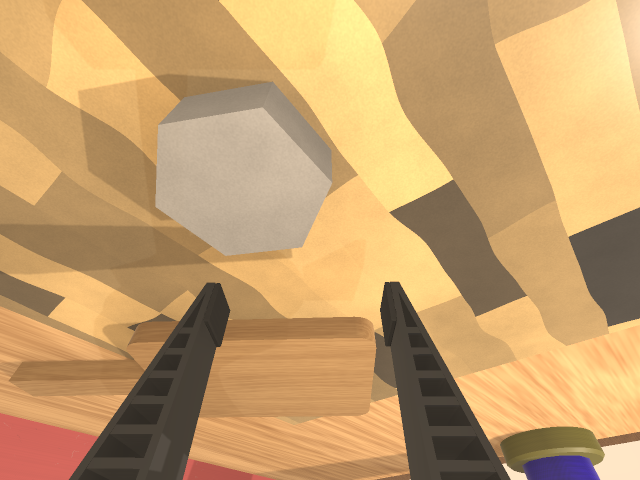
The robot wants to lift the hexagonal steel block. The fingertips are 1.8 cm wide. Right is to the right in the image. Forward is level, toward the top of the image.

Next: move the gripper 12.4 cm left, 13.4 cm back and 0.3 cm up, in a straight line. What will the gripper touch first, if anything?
Nothing

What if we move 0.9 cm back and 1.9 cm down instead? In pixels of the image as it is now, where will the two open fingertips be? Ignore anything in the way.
[238, 276] and [374, 275]

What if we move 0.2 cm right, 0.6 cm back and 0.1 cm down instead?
[234, 303] and [384, 302]

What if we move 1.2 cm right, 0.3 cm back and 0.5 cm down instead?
[258, 291] and [407, 290]

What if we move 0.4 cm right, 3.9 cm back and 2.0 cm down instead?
[257, 312] and [375, 311]

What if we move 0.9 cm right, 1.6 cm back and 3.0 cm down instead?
[263, 268] and [387, 267]

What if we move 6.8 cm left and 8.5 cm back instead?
[137, 385] and [244, 386]

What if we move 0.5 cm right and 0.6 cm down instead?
[241, 285] and [392, 284]
